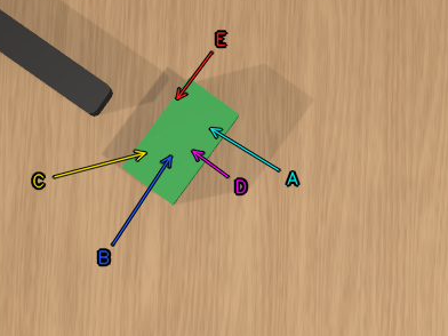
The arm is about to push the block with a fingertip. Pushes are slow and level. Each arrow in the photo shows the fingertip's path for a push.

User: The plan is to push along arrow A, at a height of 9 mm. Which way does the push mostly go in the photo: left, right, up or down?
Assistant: left

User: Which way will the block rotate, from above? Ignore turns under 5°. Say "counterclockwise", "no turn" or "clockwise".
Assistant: counterclockwise
